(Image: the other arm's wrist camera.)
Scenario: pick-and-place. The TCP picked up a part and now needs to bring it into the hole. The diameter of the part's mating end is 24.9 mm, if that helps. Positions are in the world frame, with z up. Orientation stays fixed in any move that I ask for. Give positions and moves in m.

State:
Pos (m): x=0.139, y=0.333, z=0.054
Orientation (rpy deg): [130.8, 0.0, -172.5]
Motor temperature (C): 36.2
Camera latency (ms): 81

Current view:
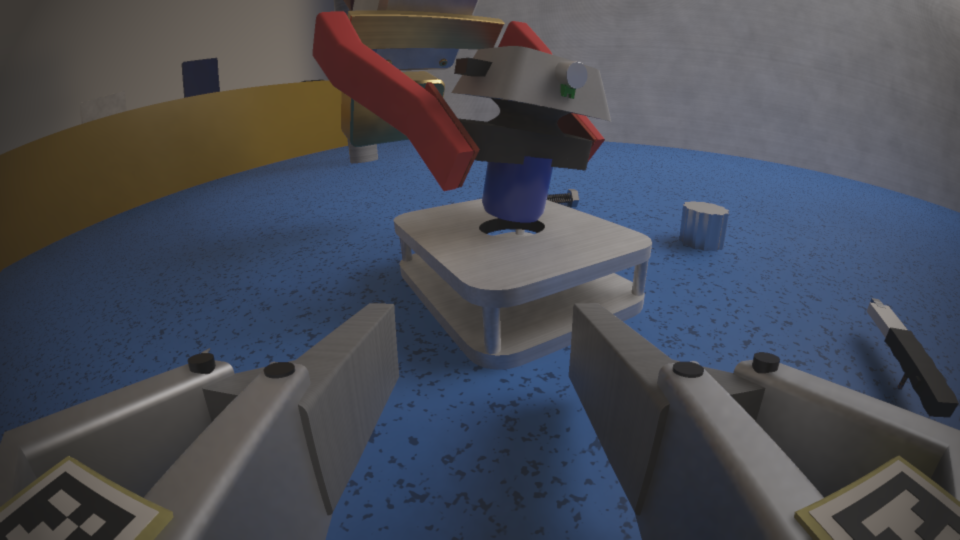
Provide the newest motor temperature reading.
36.2 C
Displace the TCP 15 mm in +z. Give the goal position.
x=0.139, y=0.333, z=0.069
